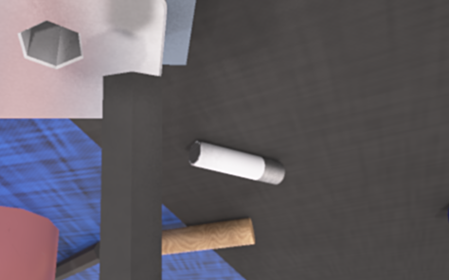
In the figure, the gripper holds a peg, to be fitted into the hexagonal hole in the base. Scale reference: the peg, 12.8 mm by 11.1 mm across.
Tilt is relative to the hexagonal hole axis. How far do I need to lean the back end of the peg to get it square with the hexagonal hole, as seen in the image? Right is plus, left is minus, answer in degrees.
-2°

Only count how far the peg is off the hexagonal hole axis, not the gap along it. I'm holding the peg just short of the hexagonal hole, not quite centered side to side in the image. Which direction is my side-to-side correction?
Leftward.

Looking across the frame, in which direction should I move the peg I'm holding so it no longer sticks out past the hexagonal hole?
To the left.

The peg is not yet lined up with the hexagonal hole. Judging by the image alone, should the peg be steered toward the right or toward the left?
Toward the left

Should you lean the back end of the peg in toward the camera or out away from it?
toward

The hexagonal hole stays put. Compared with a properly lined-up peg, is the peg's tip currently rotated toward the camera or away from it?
The tip is rotated 24° toward the camera.

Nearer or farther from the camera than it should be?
nearer

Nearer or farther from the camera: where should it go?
farther
